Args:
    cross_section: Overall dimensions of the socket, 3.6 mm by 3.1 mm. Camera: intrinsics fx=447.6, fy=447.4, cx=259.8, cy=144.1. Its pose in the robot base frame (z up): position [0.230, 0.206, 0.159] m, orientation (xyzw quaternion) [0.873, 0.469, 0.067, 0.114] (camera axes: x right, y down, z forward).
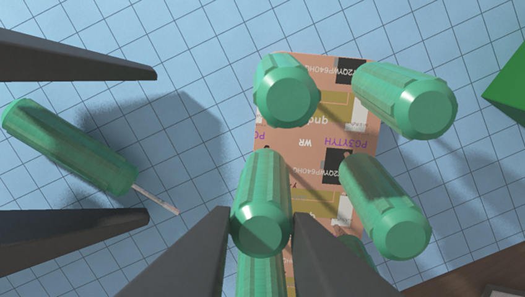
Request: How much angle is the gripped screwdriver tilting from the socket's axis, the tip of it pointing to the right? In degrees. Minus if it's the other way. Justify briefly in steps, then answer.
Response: Tip at (266, 150)
50 mm back along its center line: (264, 179)
If it were straight, that would be at (269, 181)
The difference has a component of 4.9 px to the left
At about 2.29 px/mm, that's 4.9 / 2.29 = 2.1 mm
Its back end leans asin(2.1 / 50) = 2° that way, so its tip points to the right
Final answer: 2
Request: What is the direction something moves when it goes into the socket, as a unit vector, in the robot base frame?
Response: [0.00, 0.00, -1.00]
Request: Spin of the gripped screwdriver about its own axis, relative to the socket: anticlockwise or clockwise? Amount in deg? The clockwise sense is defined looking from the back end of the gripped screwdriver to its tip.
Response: Can't tell exactly from this view: somewhere between 21° clockwise and 19° anticlockwise. A closer look or another angle would help.
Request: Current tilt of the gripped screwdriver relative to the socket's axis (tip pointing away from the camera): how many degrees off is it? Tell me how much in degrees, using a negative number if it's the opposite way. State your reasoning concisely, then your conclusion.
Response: If it were straight, the gripped screwdriver would be seen about 16° from end-on
It's seen about 15° from end-on
Its back end leans 16 - 15 = 1° nearer to the camera, so its tip points further from the camera
Final answer: 1
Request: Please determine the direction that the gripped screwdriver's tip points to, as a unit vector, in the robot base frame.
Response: [0.04, 0.03, -1.00]
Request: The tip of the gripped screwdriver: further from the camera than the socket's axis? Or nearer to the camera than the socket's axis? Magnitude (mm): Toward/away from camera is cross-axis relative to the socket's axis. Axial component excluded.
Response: 0.5 mm further
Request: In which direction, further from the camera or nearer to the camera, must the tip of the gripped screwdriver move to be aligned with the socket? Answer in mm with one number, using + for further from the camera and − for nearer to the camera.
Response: -0.5
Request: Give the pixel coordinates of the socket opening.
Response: (266, 147)
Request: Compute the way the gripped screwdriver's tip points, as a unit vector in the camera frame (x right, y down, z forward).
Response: [0.03, -0.25, 0.97]
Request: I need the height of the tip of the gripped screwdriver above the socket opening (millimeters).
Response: 2.5
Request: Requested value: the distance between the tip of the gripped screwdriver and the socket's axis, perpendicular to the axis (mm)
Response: 0.5
